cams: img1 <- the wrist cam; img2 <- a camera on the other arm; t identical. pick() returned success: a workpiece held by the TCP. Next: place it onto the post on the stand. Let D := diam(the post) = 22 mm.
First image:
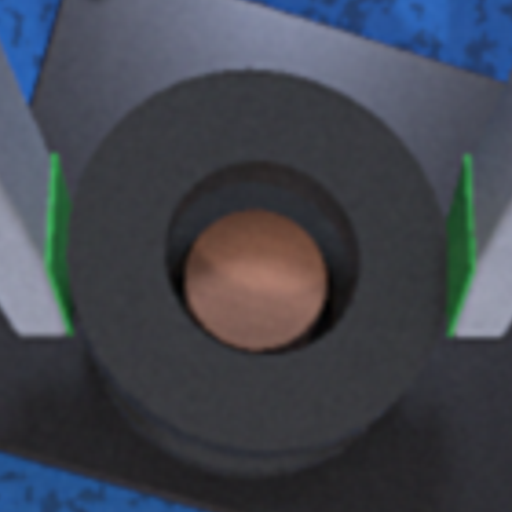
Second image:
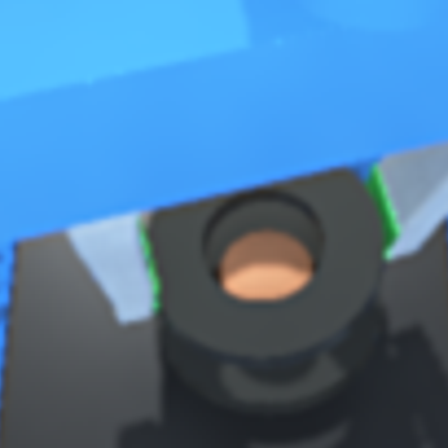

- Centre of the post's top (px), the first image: (255, 279)
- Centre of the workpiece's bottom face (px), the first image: (257, 275)
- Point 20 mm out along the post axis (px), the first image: (263, 226)
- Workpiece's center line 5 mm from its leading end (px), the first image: (262, 262)
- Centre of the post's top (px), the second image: (267, 271)
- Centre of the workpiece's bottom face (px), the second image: (265, 255)
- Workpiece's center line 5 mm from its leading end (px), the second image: (263, 245)
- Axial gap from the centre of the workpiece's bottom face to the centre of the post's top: 5.3 mm
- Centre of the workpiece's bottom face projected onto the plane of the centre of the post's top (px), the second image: (265, 266)
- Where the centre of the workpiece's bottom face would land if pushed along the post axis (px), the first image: (255, 287)
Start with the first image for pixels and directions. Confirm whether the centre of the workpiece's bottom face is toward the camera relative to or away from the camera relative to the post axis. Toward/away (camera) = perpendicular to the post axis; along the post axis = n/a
Toward
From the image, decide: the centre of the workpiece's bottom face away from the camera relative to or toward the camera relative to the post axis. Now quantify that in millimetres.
1.3 mm toward
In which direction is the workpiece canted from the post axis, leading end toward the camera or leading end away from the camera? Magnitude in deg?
2° toward
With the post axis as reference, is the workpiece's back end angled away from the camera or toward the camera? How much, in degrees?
2° away
